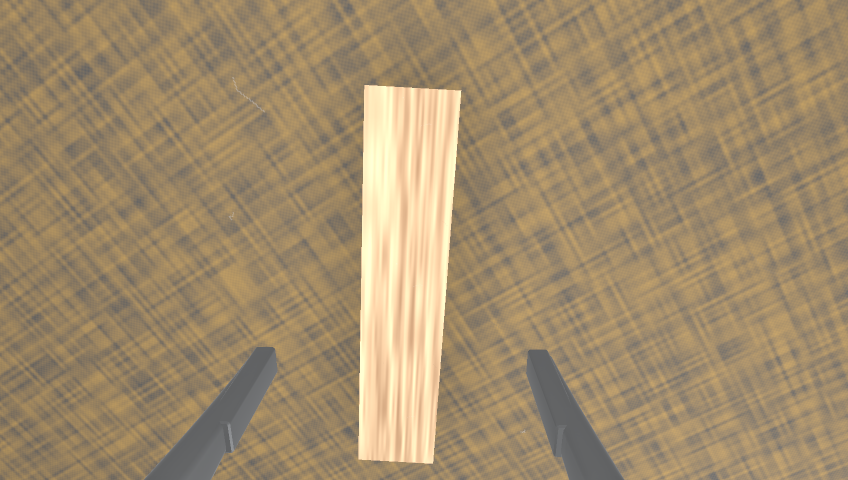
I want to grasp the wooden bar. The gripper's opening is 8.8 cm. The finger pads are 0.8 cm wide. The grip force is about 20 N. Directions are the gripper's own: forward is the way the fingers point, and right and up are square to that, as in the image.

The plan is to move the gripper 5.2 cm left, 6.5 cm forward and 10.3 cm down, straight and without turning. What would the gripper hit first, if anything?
The wooden bar
